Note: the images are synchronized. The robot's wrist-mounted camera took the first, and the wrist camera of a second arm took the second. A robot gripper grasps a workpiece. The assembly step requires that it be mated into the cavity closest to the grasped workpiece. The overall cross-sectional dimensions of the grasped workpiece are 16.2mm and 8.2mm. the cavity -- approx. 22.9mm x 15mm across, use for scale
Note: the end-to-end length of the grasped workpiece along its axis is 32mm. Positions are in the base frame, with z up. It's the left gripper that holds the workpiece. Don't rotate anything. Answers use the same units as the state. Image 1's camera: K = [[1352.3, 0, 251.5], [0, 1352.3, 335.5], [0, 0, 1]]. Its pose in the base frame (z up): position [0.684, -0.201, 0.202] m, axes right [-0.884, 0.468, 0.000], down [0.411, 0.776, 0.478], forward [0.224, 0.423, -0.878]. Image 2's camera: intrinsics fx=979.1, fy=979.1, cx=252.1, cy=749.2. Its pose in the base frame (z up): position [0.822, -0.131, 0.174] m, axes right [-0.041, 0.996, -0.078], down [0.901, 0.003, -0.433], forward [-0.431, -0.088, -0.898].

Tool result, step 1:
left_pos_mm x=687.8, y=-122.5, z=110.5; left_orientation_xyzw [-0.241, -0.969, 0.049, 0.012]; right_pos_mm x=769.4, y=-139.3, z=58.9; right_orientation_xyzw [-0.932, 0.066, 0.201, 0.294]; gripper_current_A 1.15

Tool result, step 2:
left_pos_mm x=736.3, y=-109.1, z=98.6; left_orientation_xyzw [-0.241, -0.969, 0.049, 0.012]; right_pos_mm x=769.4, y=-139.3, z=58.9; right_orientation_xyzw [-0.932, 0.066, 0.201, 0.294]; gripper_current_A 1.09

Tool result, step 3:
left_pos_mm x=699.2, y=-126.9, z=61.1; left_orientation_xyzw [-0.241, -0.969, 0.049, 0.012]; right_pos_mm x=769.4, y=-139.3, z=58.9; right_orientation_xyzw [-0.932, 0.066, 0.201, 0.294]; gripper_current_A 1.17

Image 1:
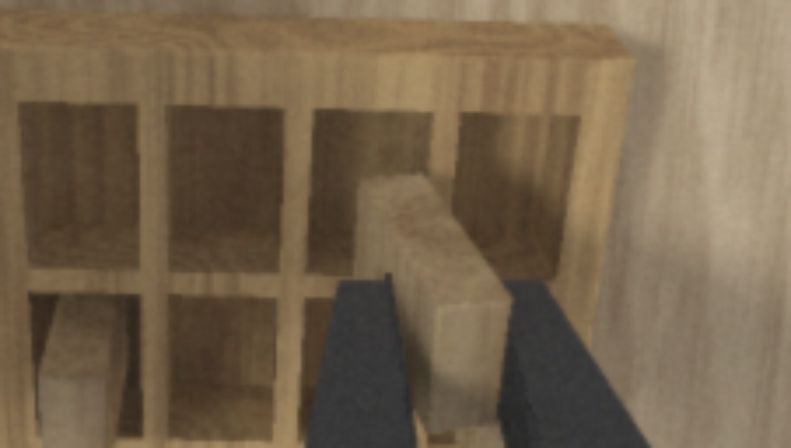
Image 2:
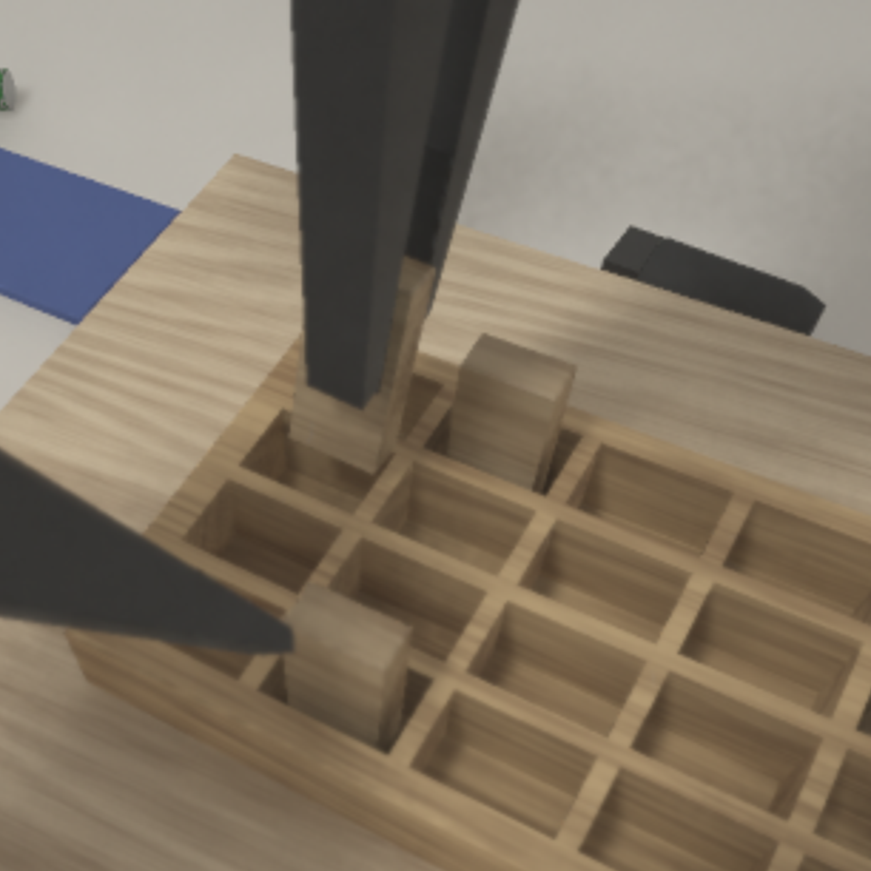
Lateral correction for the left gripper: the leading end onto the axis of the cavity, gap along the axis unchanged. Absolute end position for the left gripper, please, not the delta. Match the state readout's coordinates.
x=699.5, y=-131.2, z=61.1
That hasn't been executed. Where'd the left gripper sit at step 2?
x=736.3, y=-109.1, z=98.6
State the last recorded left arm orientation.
[-0.241, -0.969, 0.049, 0.012]
